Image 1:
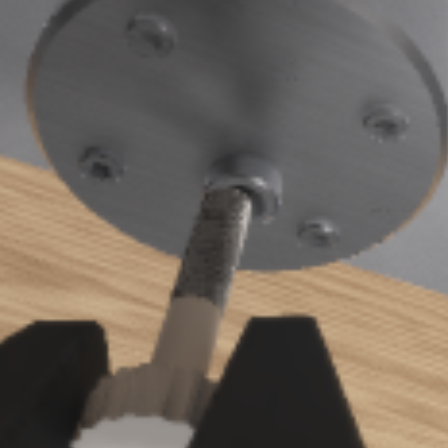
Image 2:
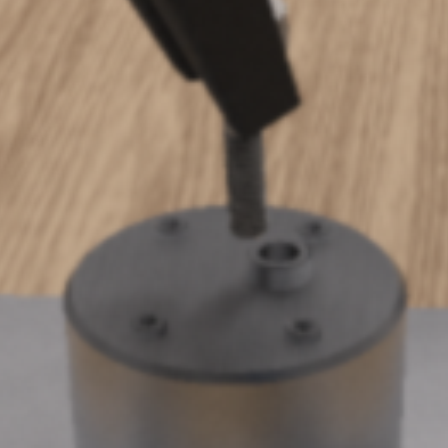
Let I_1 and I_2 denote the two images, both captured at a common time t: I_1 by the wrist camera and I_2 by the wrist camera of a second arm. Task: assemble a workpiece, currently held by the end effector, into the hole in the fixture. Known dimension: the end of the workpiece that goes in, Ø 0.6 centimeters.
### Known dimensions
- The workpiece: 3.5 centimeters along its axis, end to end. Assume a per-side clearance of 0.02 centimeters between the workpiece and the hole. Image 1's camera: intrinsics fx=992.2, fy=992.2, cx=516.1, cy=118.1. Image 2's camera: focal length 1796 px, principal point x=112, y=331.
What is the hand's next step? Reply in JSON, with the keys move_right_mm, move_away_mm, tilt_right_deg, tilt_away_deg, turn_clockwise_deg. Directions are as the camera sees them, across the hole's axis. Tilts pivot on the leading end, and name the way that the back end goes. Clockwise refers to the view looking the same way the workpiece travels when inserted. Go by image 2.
{"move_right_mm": 4.5, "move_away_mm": 1.8, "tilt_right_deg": 2, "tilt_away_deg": 2, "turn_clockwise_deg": 0}
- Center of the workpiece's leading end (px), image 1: x=227, y=203
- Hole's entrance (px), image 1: x=239, y=203
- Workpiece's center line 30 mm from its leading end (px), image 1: x=165, y=414
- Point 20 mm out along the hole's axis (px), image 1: x=209, y=330
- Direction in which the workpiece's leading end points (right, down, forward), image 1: [-0.04, -0.61, 0.79]
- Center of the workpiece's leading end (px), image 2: x=249, y=230
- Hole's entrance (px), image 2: x=279, y=252
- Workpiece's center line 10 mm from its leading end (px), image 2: x=245, y=171
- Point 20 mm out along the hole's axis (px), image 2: x=278, y=132
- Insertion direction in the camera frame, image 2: [0.05, 0.84, 0.53]
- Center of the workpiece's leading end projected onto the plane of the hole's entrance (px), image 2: x=249, y=258
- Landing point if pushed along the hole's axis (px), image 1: x=234, y=175
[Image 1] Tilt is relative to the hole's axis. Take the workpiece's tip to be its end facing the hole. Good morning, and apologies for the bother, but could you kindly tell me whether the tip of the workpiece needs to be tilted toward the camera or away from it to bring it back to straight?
Toward
